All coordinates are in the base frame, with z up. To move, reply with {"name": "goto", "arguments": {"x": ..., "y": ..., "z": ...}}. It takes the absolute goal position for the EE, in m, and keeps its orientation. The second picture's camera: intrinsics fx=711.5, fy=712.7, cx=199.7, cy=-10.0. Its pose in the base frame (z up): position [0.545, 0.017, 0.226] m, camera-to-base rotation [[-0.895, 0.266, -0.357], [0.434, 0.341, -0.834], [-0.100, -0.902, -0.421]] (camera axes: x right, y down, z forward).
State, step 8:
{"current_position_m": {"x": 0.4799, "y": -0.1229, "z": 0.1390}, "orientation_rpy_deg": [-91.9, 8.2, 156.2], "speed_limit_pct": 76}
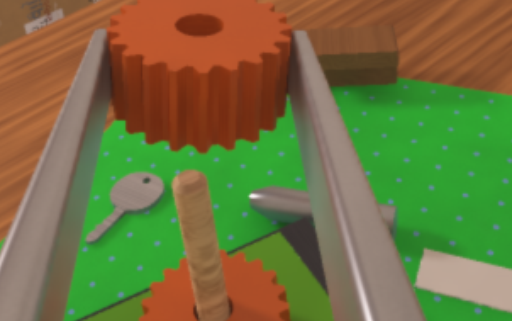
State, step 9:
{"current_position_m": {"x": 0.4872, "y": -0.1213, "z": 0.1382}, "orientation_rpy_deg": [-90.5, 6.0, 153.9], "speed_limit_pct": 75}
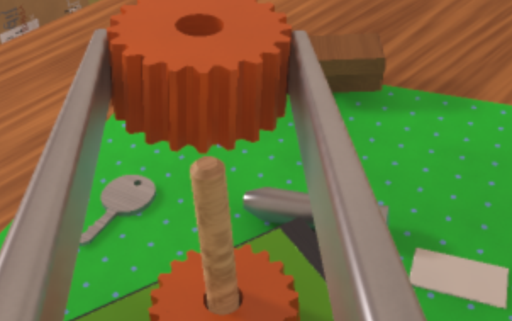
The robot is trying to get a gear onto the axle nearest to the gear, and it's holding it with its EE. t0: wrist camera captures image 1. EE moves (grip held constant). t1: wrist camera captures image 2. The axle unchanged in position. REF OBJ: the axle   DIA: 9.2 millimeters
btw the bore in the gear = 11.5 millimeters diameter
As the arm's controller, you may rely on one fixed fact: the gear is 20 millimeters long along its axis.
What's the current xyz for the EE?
{"x": 0.4872, "y": -0.1213, "z": 0.1382}

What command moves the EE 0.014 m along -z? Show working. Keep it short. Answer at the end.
Now at {"x": 0.4872, "y": -0.1213, "z": 0.1382}
Move by {"x": 0.0000, "y": 0.0000, "z": -0.0140}
x: 0.4872 + 0.0000 = 0.4872
y: -0.1213 + 0.0000 = -0.1213
z: 0.1382 - 0.0140 = 0.1242
Answer: {"name": "goto", "arguments": {"x": 0.4872, "y": -0.1213, "z": 0.1242}}
